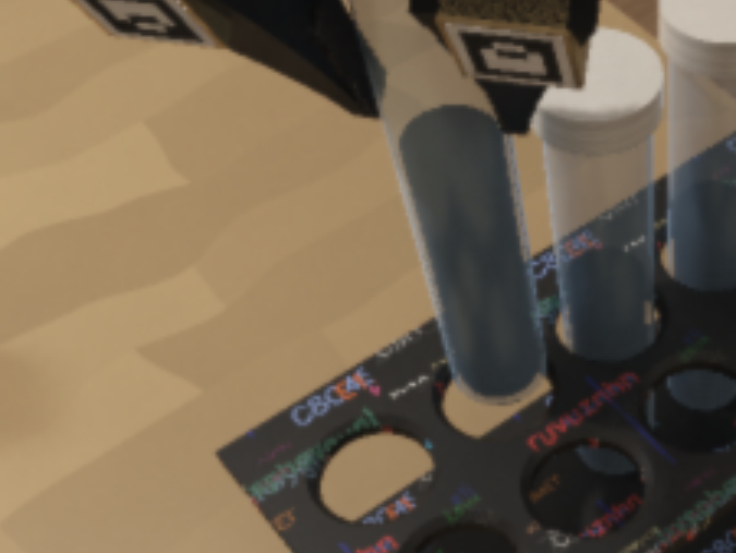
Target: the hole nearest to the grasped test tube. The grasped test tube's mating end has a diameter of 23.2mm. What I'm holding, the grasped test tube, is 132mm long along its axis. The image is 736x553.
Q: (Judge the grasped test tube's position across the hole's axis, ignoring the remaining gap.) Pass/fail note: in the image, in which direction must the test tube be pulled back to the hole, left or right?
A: Left
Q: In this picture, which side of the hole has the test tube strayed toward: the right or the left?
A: It has strayed toward the right.
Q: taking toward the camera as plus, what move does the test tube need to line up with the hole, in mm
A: +5.3 mm
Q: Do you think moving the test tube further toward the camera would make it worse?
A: No
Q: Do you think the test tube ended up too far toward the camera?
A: No
